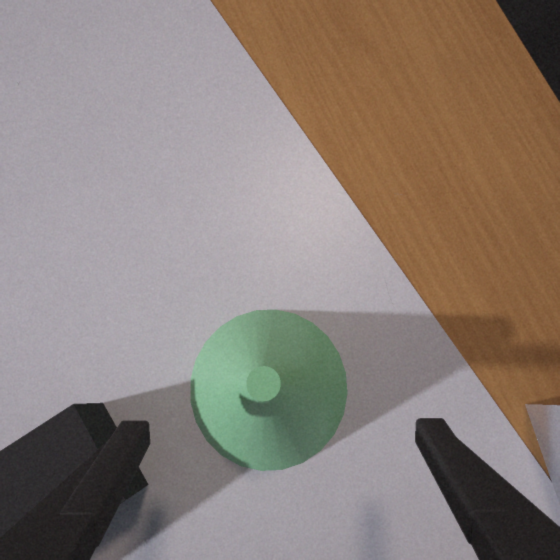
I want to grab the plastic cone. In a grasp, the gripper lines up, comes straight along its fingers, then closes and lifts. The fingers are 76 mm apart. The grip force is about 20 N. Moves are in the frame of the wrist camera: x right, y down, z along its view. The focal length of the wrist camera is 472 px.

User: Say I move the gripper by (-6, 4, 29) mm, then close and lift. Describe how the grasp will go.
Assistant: It slips out of the fingers as they lift.

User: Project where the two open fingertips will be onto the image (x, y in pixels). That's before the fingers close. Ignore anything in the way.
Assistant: (156, 416) and (374, 414)

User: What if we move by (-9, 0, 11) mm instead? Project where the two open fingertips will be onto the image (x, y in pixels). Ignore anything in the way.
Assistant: (130, 421) and (374, 419)

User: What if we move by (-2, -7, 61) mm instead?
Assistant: (184, 368) and (367, 367)
